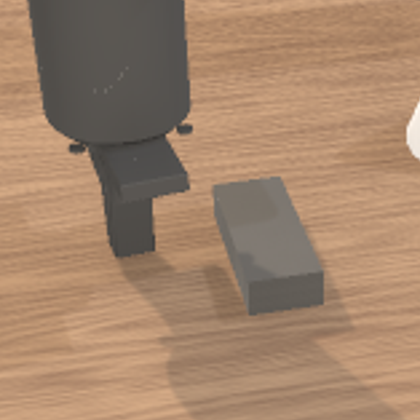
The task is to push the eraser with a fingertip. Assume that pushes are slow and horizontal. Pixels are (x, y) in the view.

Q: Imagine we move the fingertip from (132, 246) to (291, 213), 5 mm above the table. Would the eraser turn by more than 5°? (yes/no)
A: yes
